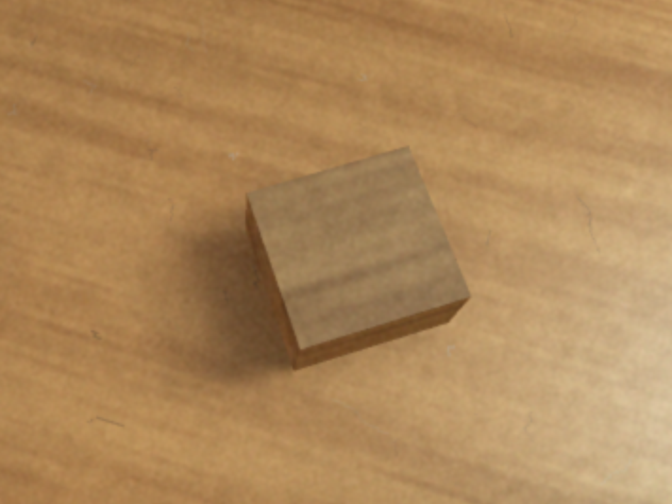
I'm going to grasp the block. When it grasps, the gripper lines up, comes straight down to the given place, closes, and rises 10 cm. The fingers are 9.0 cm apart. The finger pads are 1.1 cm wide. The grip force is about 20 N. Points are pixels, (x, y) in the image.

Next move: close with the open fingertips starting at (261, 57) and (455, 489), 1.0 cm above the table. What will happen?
It's held firmly, and lifts cleanly.
